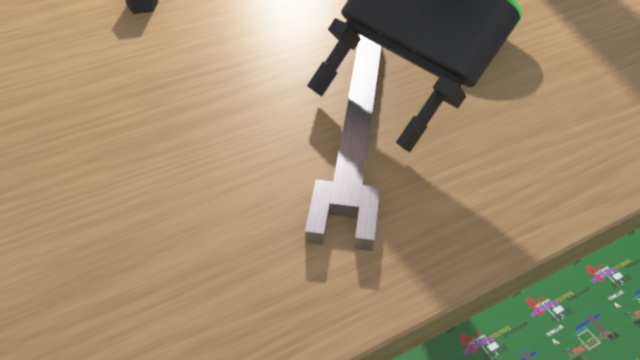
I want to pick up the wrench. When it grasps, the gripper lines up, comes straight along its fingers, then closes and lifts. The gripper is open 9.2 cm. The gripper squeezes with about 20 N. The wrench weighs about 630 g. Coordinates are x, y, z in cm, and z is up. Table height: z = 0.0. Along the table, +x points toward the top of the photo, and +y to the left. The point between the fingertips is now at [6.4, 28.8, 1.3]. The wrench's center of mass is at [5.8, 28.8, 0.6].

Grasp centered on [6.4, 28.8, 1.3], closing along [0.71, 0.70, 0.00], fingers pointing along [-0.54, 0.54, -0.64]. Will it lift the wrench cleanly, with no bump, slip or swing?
No.
